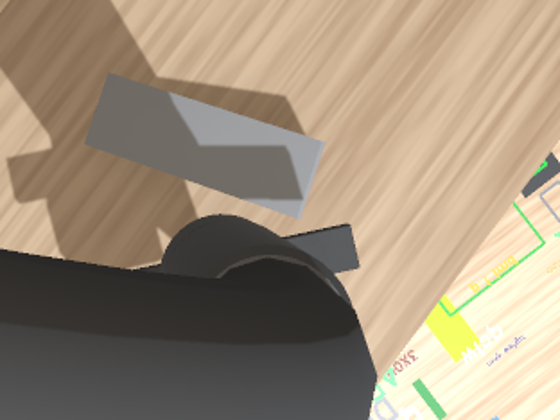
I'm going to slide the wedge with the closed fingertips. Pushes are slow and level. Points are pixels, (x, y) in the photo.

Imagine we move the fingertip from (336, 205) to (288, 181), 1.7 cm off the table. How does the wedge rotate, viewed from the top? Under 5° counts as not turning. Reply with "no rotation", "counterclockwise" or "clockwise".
no rotation
